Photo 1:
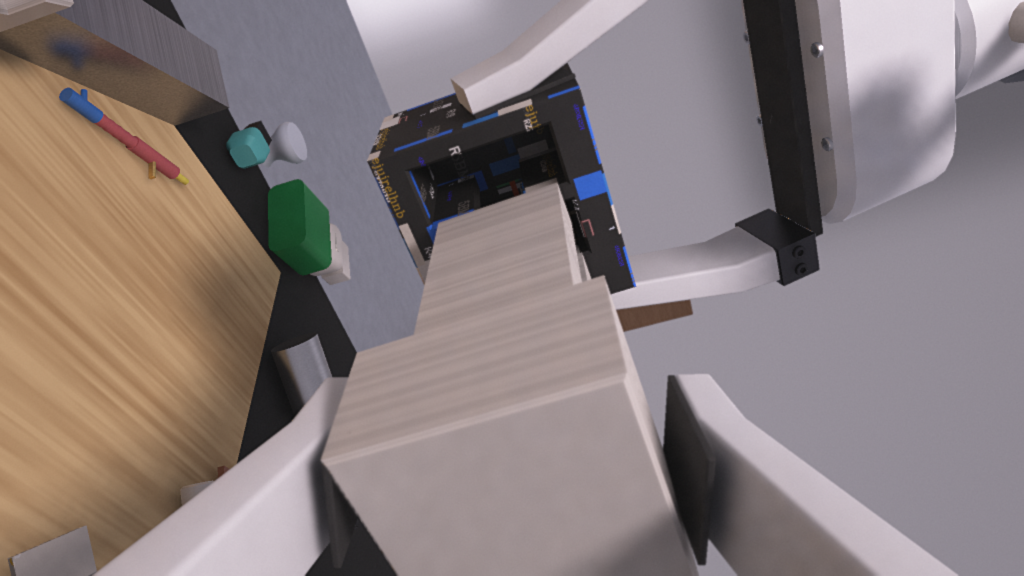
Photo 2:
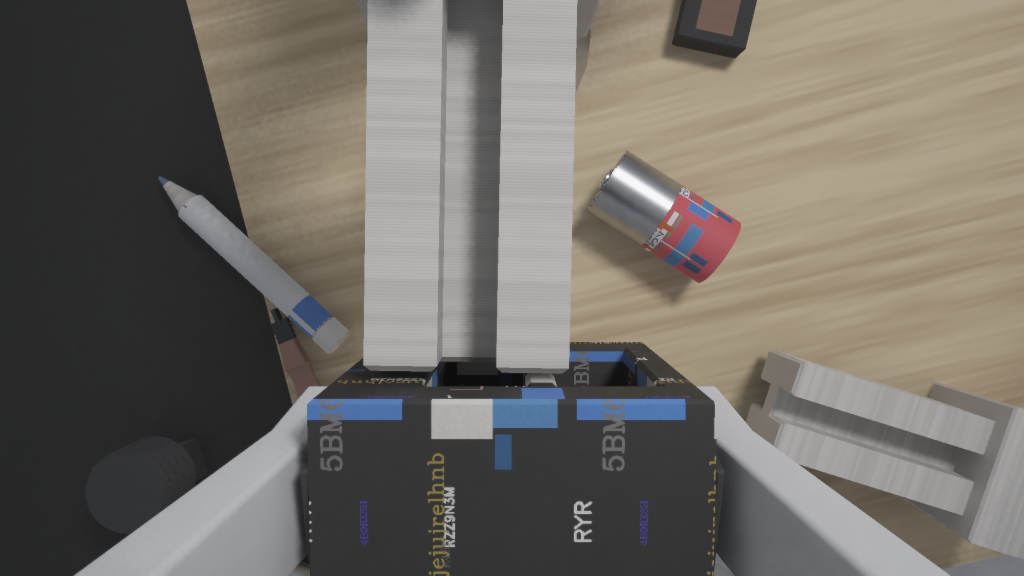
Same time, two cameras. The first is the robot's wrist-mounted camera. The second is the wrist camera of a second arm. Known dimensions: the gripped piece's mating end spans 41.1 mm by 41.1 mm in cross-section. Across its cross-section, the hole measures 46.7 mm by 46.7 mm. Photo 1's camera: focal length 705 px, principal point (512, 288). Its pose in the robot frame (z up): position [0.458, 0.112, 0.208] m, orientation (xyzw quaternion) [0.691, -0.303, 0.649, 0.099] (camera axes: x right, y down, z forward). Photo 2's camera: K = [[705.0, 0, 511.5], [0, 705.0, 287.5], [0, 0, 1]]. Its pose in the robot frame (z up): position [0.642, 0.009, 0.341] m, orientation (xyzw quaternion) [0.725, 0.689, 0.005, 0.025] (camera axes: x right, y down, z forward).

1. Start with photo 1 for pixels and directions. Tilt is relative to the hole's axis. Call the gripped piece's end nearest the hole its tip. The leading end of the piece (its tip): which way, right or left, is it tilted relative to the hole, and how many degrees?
Right, 2°
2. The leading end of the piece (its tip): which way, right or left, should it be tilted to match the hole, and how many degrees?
Left, 2°
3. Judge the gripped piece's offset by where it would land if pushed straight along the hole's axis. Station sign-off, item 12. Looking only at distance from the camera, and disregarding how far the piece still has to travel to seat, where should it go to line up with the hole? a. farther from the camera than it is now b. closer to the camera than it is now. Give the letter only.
b
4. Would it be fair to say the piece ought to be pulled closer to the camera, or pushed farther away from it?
pulled
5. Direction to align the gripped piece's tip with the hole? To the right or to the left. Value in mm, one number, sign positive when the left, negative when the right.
4.3
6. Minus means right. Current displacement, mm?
-4.3 mm
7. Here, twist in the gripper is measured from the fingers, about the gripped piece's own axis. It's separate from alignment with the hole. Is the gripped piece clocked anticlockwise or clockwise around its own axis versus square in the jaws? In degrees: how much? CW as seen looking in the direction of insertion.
Anticlockwise, 19 deg
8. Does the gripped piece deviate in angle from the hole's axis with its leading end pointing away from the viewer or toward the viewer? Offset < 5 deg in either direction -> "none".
none
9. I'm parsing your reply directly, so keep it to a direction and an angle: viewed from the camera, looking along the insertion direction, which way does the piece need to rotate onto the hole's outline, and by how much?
clockwise 2°
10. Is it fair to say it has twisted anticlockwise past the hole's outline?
Yes
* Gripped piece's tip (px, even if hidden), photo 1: (518, 254)
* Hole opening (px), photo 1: (501, 213)
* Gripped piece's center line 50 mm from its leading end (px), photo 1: (519, 335)
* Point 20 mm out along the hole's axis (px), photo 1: (503, 240)
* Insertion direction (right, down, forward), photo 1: [-0.04, -0.50, 0.87]
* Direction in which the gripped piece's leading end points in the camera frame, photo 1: [0.00, -0.49, 0.87]
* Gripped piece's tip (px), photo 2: (469, 358)
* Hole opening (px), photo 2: (537, 364)
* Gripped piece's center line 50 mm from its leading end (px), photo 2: (473, 139)
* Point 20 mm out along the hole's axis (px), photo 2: (538, 277)
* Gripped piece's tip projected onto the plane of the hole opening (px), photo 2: (469, 364)
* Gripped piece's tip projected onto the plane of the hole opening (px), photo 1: (518, 252)
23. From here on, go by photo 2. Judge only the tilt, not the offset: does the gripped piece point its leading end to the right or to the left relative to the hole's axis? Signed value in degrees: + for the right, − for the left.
-1
